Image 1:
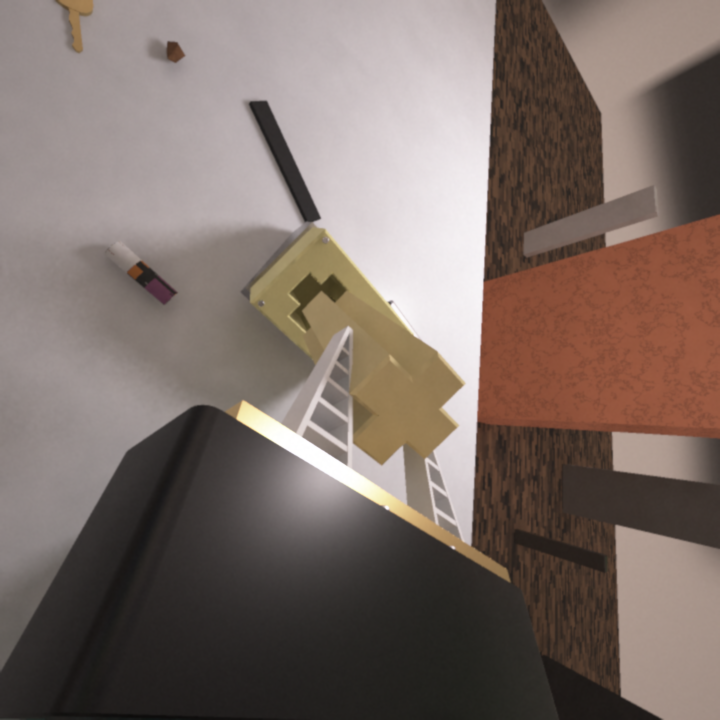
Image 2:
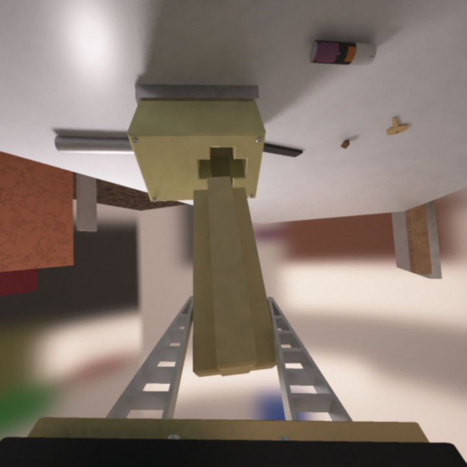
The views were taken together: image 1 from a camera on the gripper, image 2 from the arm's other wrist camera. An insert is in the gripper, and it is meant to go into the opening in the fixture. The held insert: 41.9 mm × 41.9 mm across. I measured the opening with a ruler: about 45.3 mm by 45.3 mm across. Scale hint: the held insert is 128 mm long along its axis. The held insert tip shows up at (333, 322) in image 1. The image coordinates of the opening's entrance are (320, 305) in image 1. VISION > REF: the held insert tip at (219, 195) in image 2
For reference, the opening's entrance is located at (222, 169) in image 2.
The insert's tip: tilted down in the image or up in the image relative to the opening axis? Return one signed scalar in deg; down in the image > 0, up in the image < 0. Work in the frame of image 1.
1
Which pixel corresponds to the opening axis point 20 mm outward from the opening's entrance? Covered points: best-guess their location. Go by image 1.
(325, 311)
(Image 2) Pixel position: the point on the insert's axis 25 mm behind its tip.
(221, 218)
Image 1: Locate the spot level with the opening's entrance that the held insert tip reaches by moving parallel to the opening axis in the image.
(323, 309)
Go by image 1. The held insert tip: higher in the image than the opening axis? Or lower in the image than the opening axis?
lower
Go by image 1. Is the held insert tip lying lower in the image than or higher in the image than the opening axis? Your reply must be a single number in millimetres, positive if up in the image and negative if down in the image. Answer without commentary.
-3.5
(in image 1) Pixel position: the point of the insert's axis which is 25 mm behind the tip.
(341, 331)
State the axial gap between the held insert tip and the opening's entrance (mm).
36.8
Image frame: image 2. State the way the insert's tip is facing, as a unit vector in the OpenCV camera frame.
[-0.10, -0.80, 0.59]
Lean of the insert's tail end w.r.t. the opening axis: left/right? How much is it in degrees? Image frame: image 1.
0°
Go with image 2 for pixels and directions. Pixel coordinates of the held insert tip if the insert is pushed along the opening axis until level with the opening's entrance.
(217, 169)
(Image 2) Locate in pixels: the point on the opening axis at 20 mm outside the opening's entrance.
(223, 183)
